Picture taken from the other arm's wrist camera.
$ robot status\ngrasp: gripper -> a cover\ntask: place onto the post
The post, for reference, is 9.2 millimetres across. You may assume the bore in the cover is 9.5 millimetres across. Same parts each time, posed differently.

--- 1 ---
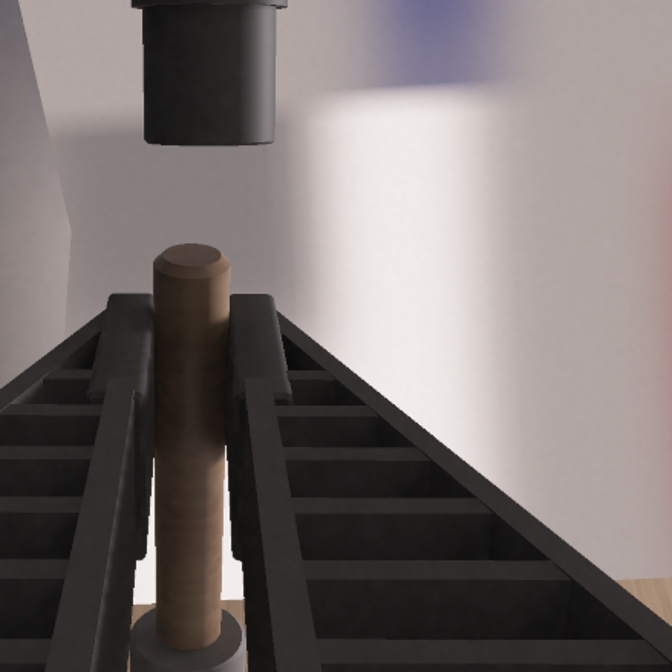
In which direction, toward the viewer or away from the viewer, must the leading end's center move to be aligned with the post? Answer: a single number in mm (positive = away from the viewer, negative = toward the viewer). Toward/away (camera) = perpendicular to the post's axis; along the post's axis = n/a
-0.1
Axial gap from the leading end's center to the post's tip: 13.6 mm

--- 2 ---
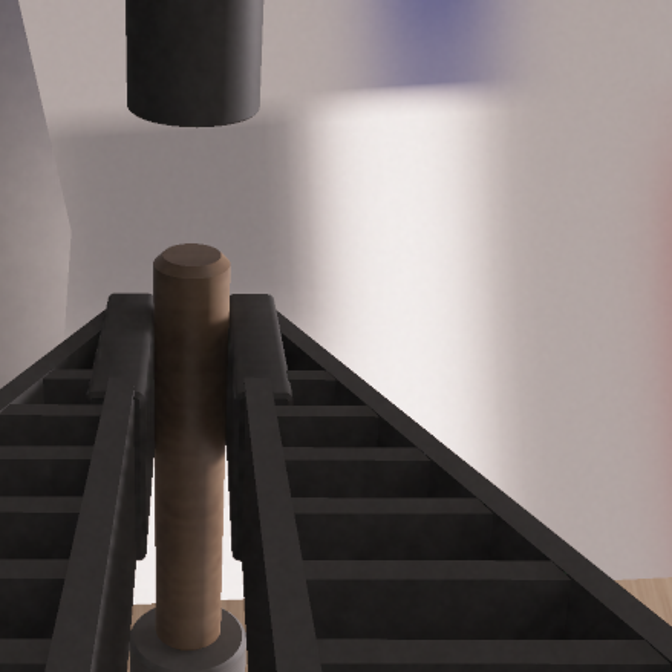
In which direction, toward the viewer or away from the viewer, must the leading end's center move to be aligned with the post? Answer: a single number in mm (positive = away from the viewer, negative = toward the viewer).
0.0
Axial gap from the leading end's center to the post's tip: 17.5 mm

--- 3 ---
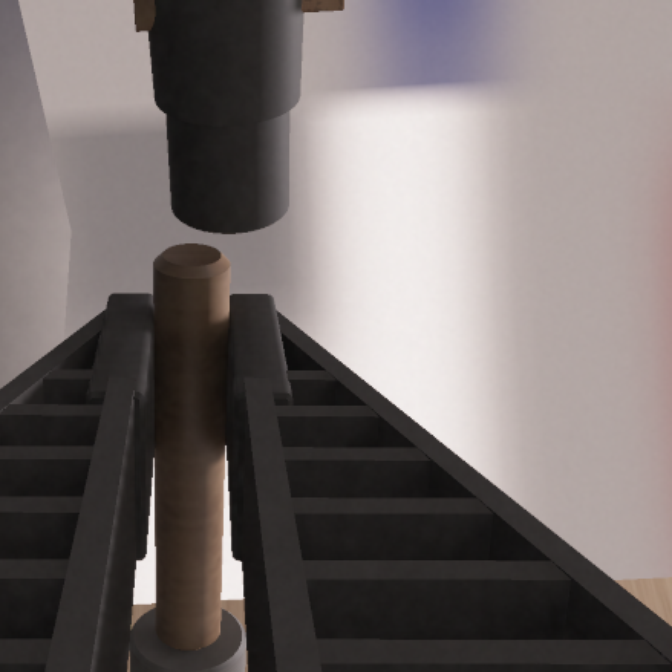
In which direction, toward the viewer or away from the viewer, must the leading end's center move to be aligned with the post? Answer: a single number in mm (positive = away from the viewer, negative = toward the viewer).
-10.8
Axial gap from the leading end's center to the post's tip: 2.1 mm

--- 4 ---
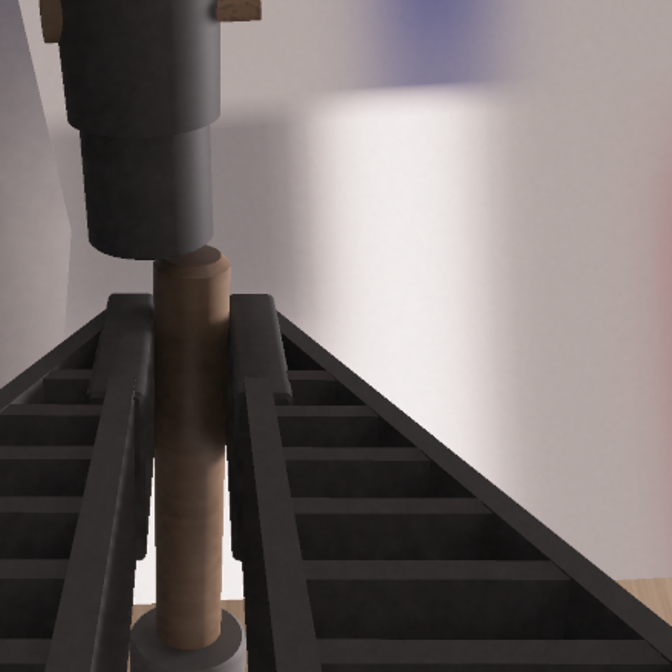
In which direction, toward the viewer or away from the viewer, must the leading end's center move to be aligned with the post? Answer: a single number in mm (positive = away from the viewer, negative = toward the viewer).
-0.9
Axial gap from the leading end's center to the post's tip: 1.8 mm

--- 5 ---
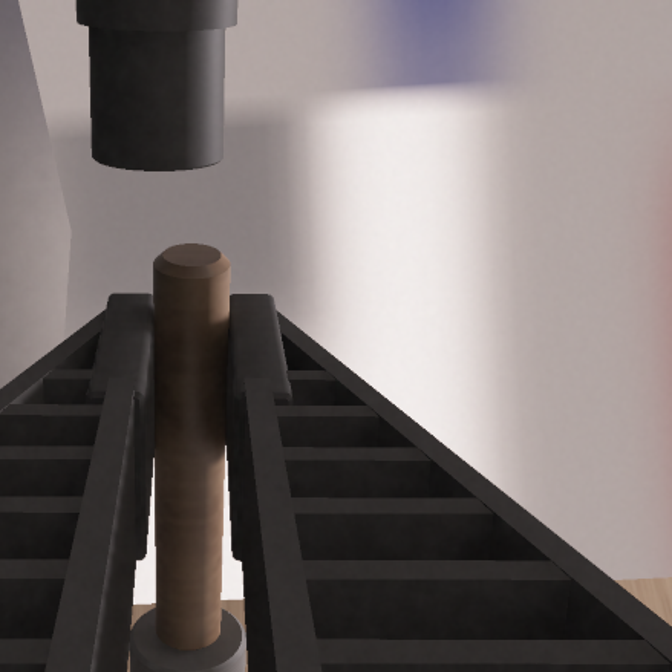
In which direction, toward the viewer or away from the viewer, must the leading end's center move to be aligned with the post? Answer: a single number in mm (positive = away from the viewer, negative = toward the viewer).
1.5
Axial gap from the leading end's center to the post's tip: 12.3 mm

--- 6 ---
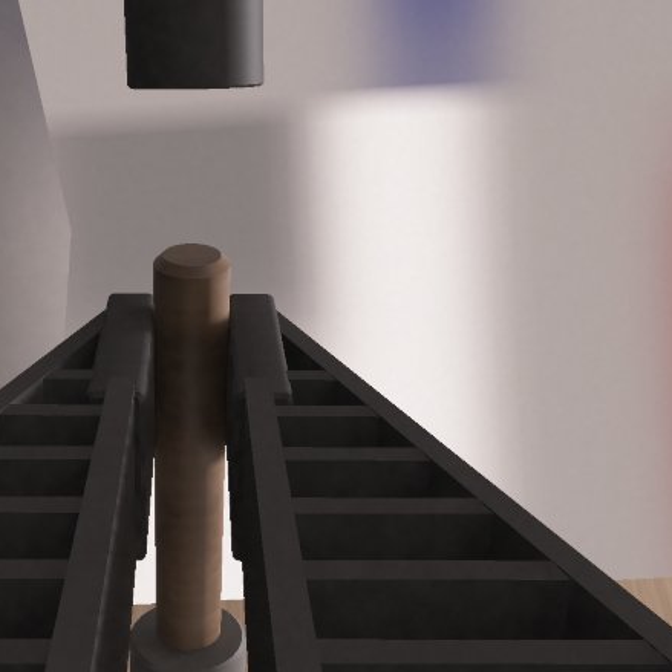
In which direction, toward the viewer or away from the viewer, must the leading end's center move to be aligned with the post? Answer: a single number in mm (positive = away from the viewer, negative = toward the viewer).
2.8
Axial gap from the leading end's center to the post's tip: 20.7 mm
